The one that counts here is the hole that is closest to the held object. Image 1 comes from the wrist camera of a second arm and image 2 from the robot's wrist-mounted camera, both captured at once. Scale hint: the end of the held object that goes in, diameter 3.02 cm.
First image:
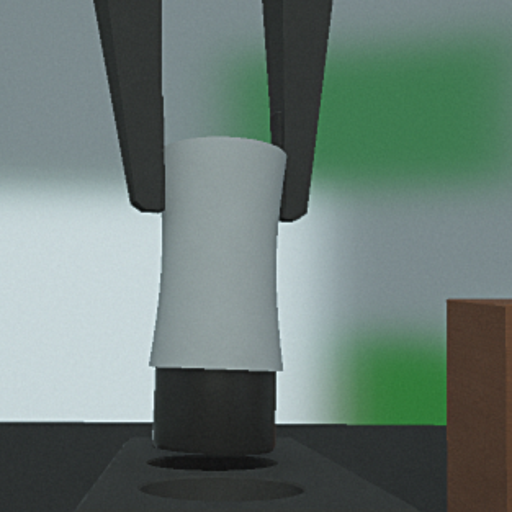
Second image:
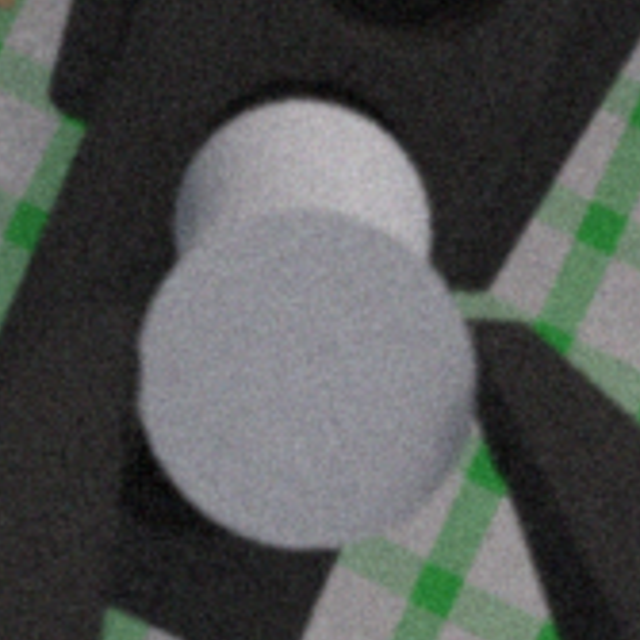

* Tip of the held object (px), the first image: [213, 448]
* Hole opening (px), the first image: [211, 461]
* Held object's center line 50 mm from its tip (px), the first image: [219, 247]
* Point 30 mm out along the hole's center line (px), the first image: [210, 339]
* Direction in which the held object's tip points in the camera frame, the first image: [-0.04, 0.99, -0.14]
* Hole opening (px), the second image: [302, 188]
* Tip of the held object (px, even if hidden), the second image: [301, 192]
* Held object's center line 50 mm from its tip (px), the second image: [303, 302]
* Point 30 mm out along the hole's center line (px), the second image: [311, 251]
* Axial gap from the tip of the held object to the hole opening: 3.3 mm
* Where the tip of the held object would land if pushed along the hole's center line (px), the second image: [300, 186]
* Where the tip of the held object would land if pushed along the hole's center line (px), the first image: [213, 462]
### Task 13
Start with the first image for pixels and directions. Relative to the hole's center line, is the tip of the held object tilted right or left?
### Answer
Left
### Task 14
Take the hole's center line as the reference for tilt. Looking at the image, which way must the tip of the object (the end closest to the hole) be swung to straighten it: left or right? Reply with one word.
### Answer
right
